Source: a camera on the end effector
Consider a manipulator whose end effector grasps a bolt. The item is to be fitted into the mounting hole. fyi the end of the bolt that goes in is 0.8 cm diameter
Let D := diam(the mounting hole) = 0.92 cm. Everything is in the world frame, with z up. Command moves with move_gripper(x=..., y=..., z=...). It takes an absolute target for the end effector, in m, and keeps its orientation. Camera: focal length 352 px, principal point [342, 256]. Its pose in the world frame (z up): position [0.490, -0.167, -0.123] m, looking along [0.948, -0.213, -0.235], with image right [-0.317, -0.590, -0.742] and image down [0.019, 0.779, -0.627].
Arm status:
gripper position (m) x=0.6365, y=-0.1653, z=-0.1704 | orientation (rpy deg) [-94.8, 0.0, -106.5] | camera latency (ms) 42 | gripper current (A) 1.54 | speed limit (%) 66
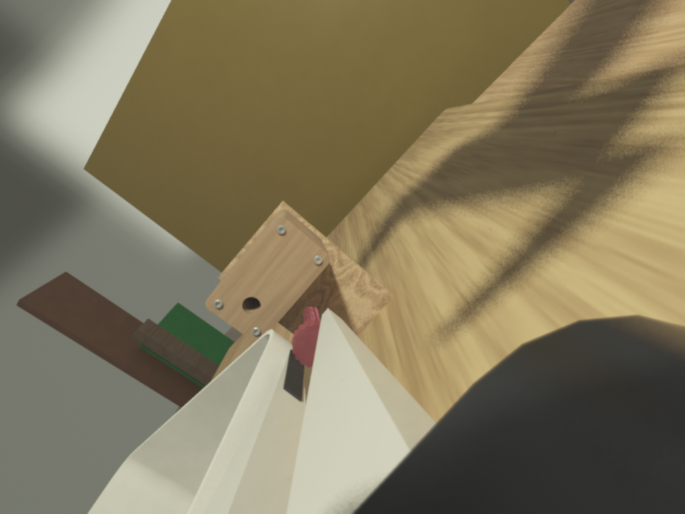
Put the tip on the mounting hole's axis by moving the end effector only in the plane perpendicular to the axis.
move_gripper(x=0.6410, y=-0.1502, z=-0.1449)
